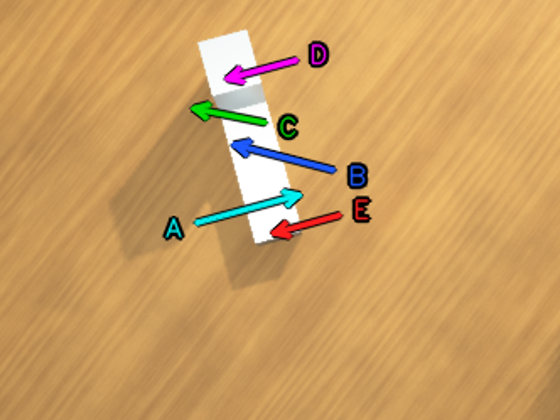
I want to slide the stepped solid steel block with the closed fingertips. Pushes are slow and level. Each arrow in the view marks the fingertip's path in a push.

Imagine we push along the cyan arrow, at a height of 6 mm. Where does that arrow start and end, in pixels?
From [197, 222] to [298, 195]

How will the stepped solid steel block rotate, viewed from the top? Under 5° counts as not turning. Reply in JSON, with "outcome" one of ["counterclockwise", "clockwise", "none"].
{"outcome": "counterclockwise"}
